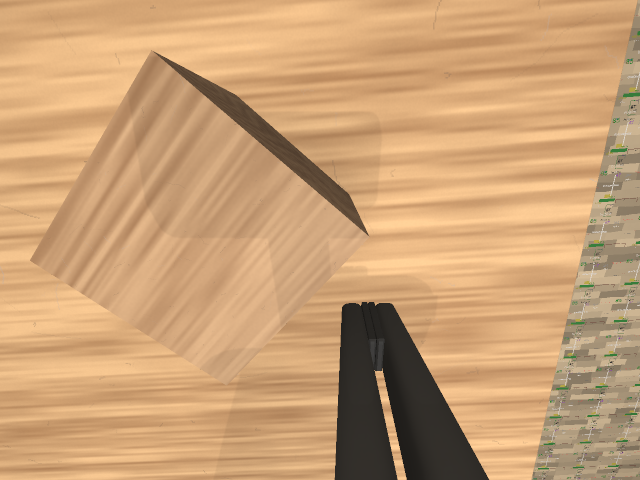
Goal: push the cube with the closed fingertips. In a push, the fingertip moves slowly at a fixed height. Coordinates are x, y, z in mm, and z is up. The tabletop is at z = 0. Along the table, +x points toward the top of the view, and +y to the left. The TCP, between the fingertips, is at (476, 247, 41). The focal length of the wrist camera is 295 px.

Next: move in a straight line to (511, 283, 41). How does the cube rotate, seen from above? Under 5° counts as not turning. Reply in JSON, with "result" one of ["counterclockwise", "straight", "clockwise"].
{"result": "counterclockwise"}
